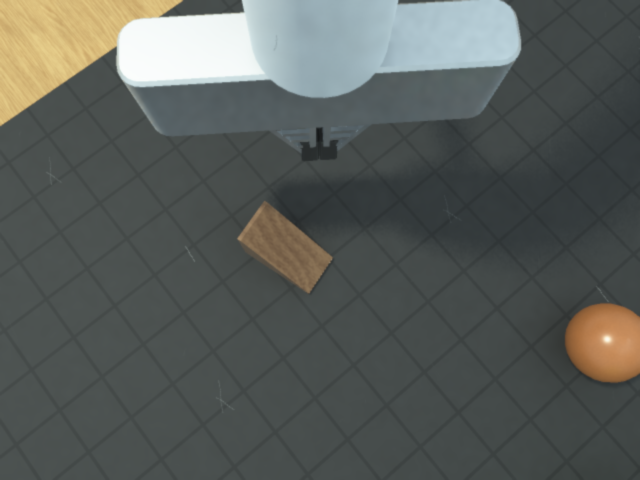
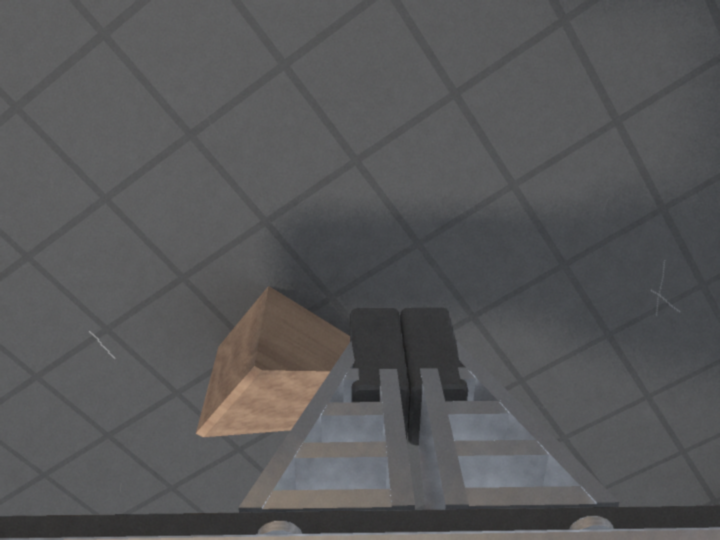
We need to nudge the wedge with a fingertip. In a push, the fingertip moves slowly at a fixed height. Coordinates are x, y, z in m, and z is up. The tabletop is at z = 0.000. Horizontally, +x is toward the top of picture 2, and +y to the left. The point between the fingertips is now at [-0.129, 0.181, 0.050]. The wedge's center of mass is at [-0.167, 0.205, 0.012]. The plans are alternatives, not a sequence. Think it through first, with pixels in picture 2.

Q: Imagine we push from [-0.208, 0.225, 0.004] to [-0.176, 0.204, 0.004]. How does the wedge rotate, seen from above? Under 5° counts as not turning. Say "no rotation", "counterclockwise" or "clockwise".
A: Center of mass: [288, 372]
Path: [230, 466] to [294, 380]
Looking along the push, its line passes 0.005 m right of the center of mass.
Pushing on the right turns it counterclockwise.
Answer: counterclockwise

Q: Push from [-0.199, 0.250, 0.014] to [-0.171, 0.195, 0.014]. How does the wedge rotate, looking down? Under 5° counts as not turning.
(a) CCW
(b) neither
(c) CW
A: Center of mass: [288, 372]
Path: [131, 470] to [328, 388]
Looking along the push, its line passes 0.008 m right of the center of mass.
Pushing on the right turns it counterclockwise.
Answer: a

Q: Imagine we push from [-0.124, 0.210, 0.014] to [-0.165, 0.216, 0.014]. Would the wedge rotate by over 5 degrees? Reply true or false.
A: Center of mass: [288, 372]
Path: [257, 224] to [243, 372]
Looking along the push, its line passes 0.011 m right of the center of mass.
Pushing on the right turns it counterclockwise.
Answer: true

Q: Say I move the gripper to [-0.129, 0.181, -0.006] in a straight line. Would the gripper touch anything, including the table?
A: Path of the gripper's tip: [398, 335] to [382, 206]
Height above the table: 0.050 m to -0.006 m
After 0.051 m, a finger hits the table at [385, 233].
Answer: Yes

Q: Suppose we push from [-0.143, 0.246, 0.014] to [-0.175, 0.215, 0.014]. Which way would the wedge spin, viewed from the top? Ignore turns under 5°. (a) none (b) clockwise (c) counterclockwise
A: Center of mass: [288, 372]
Path: [110, 300] to [249, 402]
Looking along the push, its line passes 0.013 m right of the center of mass.
Pushing on the right turns it counterclockwise.
Answer: c
